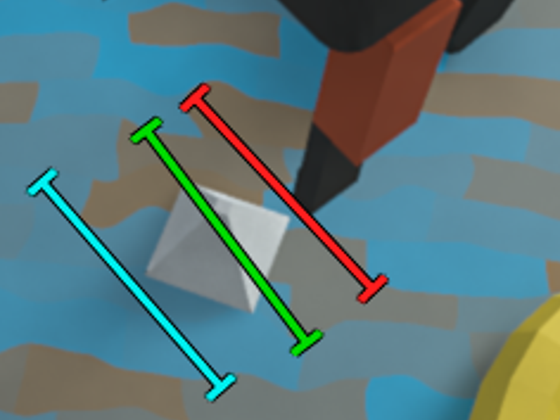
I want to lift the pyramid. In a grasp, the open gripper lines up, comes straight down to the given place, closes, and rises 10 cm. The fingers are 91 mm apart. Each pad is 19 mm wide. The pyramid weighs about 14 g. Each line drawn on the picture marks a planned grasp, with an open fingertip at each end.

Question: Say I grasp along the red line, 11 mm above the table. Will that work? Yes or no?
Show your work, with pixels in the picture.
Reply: Open fingertips: (194, 97) and (372, 288)
Way in: clear.
The fingers overlap it by 1 mm from their tips.
They meet a corner or a slope.
That's too steep for friction to hold.
Answer: No
